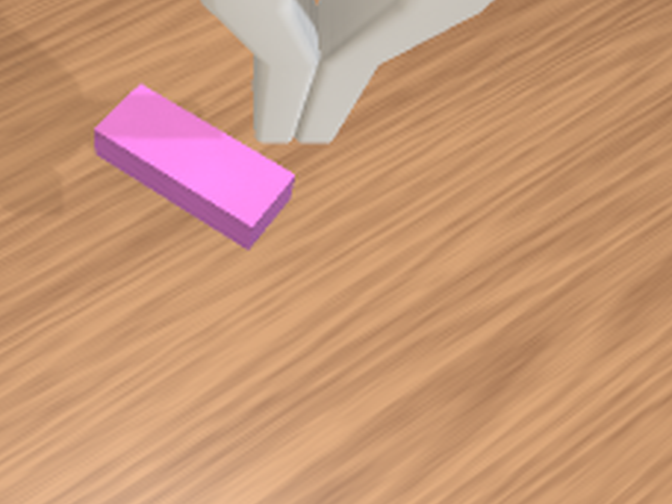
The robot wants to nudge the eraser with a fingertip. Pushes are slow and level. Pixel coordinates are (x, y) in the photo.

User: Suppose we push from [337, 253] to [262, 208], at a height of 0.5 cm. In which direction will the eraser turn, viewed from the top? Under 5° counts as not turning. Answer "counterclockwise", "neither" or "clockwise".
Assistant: neither
